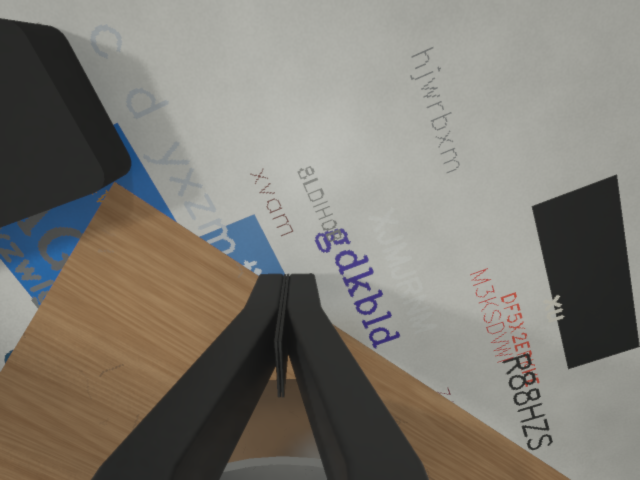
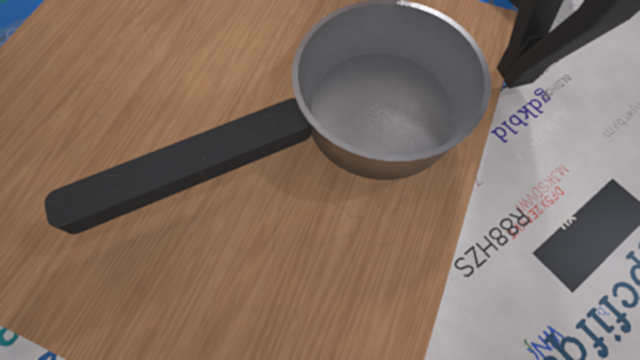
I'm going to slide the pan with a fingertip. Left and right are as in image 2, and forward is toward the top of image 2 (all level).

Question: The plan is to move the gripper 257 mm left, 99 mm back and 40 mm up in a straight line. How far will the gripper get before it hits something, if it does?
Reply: About 28 mm
